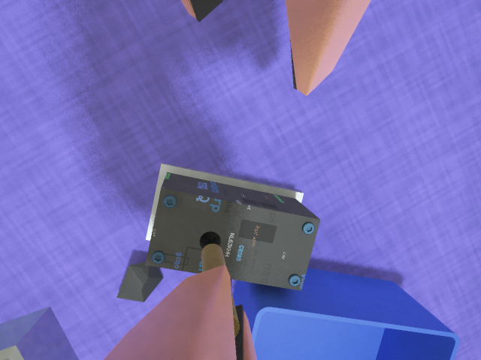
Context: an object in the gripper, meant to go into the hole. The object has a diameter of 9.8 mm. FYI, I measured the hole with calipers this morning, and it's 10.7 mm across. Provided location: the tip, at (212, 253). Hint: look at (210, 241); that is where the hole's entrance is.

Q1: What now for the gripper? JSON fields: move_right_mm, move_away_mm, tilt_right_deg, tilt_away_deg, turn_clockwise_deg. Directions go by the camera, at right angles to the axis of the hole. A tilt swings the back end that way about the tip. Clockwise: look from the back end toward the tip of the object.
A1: {"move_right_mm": 0.0, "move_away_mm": 0.4, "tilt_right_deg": 0, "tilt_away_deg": 0, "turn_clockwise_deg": 0}
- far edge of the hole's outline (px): (211, 251)
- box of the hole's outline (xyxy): [199, 231, 220, 251]
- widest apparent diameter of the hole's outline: 21 px
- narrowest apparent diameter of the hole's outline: 20 px
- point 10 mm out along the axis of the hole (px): (211, 248)
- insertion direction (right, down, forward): [-0.13, -0.18, 0.98]
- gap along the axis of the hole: 17.7 mm
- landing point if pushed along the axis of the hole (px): (210, 240)
